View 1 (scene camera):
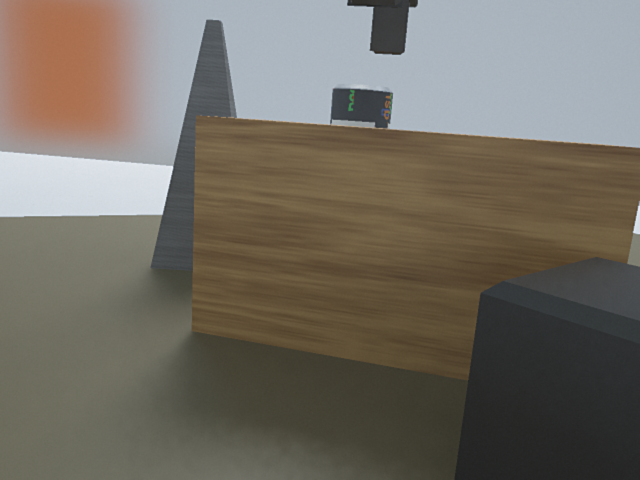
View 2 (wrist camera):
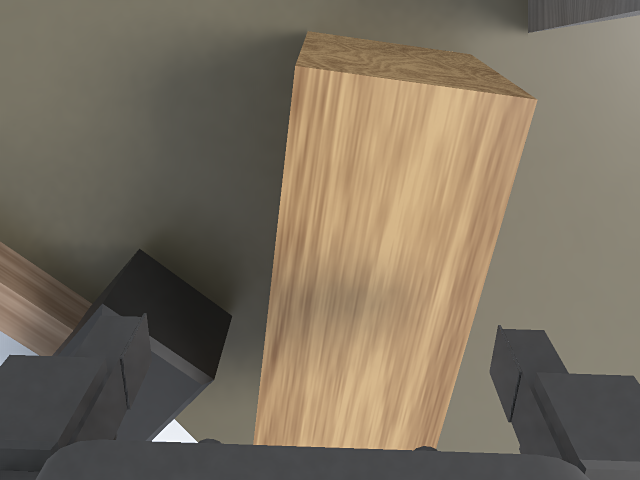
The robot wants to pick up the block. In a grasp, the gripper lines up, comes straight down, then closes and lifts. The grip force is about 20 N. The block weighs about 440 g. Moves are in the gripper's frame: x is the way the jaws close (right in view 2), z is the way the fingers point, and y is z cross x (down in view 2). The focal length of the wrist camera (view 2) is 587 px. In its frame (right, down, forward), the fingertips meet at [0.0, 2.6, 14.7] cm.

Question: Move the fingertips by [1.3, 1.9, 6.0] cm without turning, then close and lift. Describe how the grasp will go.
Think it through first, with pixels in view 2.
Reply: Open fingertips: [237, 285] and [479, 293]
Their height above the table: 5.2 cm
Way in: clear.
The fingers overlap it by 2.8 cm from their tips.
Width at the pads: 6.4 cm
Once gripped, the pads press on it about 5° from head-on.
Weight: about 440 g
Center of mass: [363, 259], 0.6 cm horizontally from the middle of where it's gripped
The pads can hold that.
Answer: It's held firmly, and lifts cleanly.

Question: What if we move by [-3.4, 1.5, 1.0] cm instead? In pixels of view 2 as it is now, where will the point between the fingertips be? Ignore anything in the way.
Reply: [197, 362]

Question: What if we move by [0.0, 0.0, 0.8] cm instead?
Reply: [321, 325]

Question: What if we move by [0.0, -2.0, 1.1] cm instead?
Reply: [323, 252]

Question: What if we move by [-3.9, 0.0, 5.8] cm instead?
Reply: [210, 238]

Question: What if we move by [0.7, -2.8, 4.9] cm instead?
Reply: [351, 172]

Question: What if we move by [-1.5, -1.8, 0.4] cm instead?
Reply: [260, 271]

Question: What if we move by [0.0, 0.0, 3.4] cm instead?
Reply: [323, 277]

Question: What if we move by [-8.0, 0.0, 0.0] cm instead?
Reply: [2, 332]
